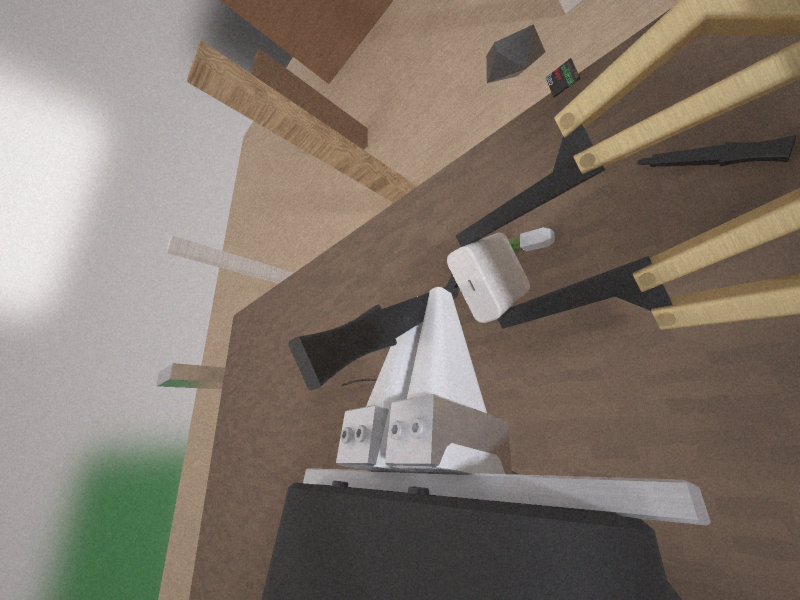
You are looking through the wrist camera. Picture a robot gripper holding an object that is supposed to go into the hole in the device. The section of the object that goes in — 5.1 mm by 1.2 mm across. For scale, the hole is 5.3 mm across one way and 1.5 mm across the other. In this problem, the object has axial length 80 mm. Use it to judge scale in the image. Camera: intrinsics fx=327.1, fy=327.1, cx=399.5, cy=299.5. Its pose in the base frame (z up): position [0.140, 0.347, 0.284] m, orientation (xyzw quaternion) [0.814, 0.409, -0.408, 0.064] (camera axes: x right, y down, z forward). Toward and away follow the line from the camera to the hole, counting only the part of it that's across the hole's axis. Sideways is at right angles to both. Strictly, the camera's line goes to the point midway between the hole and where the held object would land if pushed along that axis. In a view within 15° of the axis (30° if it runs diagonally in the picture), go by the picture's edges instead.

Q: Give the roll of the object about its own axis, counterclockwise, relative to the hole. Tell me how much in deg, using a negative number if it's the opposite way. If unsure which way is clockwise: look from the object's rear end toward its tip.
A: 0
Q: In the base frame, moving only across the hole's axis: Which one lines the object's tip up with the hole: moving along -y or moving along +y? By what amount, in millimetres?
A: 6.1 mm +y
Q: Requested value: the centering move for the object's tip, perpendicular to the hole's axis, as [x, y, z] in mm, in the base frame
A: [3.1, 6.1, 0.1]
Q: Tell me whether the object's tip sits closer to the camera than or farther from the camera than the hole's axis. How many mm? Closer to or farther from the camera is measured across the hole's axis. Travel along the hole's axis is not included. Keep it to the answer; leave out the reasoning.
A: 6.7 mm farther
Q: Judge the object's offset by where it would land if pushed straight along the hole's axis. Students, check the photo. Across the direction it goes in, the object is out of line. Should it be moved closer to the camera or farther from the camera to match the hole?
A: Closer
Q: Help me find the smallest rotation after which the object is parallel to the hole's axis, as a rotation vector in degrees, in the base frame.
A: [0, 3, 1]
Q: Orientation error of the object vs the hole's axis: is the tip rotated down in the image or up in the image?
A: Down
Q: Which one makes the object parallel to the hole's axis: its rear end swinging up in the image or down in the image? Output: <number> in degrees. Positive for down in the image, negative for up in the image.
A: +3
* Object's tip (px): [457, 290]
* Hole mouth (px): [471, 285]
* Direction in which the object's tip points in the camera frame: [0.64, -0.26, 0.72]
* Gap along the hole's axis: 1.1 mm
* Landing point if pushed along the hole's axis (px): [458, 290]
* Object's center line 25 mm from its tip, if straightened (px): [427, 309]
